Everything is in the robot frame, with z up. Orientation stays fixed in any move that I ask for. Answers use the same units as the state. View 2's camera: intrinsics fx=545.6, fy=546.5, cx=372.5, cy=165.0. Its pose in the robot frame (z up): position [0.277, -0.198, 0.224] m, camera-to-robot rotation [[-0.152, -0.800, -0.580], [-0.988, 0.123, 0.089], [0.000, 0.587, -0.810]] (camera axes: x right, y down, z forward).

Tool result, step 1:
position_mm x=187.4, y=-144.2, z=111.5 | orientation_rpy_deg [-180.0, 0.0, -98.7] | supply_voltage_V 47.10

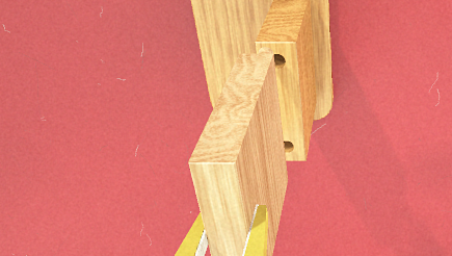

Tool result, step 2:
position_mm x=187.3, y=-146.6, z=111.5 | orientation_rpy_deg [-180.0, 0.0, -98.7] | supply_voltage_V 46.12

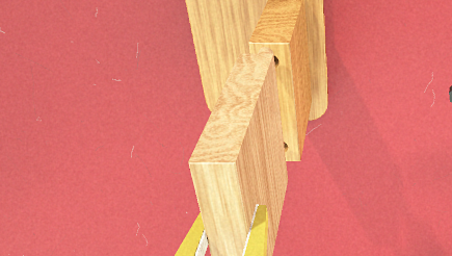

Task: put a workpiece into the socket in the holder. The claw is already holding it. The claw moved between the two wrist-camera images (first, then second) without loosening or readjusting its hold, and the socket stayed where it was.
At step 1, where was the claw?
x=187.4, y=-144.2, z=111.5

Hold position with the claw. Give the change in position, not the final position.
x=0.0, y=0.0, z=0.0
